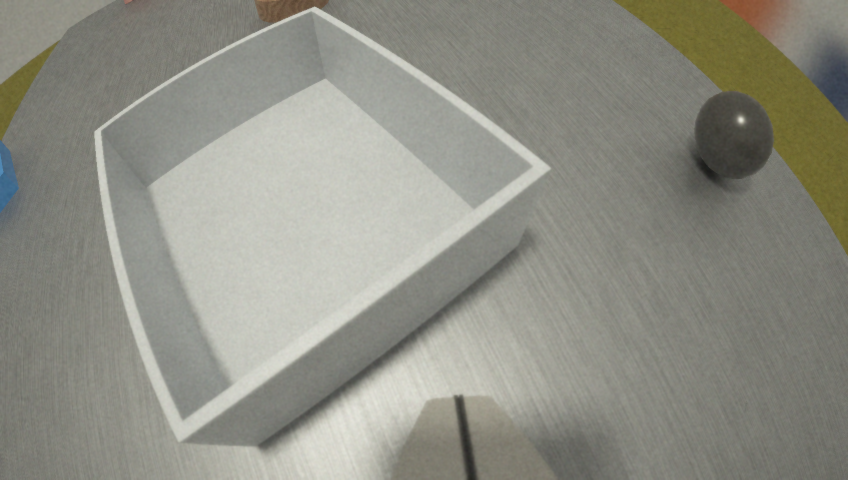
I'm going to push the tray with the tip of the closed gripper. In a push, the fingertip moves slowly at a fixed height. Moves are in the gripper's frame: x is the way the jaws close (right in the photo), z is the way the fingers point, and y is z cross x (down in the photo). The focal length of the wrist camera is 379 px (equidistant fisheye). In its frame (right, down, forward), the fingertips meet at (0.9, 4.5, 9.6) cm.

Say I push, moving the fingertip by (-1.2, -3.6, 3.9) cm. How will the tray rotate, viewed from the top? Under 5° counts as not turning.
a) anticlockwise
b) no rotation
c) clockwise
a
